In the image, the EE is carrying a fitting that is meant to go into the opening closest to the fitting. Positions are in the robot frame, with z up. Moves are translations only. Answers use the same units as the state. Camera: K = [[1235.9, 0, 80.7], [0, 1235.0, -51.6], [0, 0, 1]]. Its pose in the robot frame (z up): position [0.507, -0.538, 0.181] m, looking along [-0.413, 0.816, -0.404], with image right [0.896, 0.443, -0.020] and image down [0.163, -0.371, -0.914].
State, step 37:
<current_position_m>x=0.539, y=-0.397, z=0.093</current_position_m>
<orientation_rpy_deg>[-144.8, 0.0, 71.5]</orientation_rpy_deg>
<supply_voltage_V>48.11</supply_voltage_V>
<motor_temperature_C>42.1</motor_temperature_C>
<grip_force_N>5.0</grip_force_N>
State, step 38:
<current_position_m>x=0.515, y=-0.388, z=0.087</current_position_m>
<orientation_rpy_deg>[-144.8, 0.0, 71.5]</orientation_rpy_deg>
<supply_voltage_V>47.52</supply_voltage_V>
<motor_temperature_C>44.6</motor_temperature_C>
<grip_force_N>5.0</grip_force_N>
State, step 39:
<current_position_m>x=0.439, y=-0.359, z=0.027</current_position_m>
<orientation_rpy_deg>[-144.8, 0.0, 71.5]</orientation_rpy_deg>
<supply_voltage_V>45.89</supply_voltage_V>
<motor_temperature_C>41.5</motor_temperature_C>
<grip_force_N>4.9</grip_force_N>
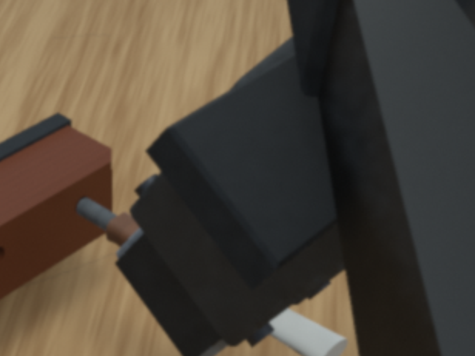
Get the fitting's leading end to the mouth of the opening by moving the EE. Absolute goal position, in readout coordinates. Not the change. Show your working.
Now at x=0.439, y=-0.359, z=0.027
Move by x=-0.002, y=0.004, z=-0.003
x: 0.439 - 0.002 = 0.437
y: -0.359 + 0.004 = -0.355
z: 0.027 - 0.003 = 0.024
Final answer: x=0.437, y=-0.355, z=0.024
